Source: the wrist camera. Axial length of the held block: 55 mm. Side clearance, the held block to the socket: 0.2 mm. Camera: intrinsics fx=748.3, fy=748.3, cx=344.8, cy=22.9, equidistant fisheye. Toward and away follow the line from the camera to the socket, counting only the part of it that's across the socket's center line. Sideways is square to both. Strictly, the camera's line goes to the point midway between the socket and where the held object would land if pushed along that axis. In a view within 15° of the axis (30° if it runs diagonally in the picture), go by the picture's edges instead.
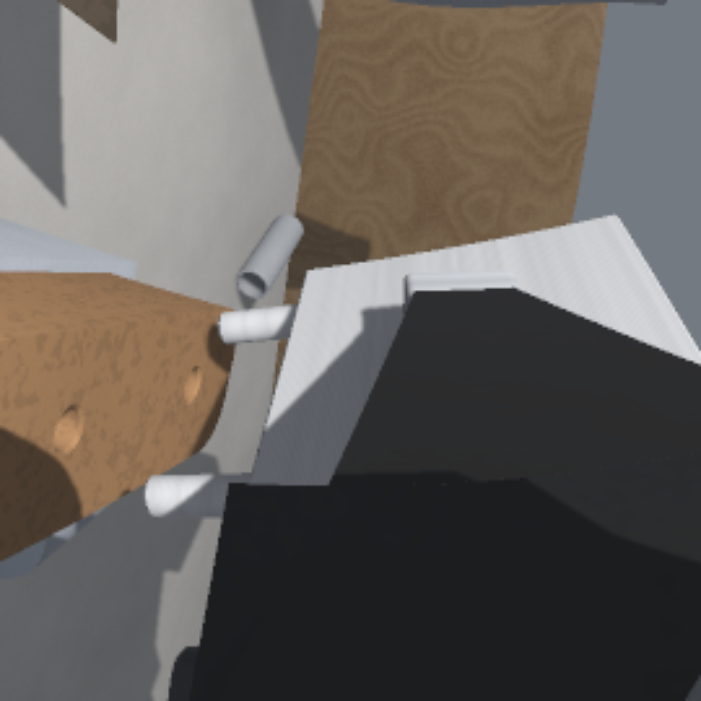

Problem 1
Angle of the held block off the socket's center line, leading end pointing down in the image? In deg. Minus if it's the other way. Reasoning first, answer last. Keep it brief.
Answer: Leading end at [190, 401]
50 mm back along its center line: [624, 339]
If it were straight, that would be at [619, 491]
The difference has a component of 147.8 px up in the image
At about 8.78 px/mm, that's 147.8 / 8.78 = 16.8 mm
Its rear end leans asin(16.8 / 50) = 20° that way, so its leading end points down in the image
So: 20
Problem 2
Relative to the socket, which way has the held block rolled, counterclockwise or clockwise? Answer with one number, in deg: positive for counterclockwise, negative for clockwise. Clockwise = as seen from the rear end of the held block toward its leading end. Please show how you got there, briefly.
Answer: Across its leading end, its midline runs from [185, 387] to [196, 415]
Matched to the socket, that would run from [188, 383] to [193, 418]
So it's rolled about 28° counterclockwise
So: 28
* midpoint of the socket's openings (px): [140, 404]
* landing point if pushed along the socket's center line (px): [146, 386]
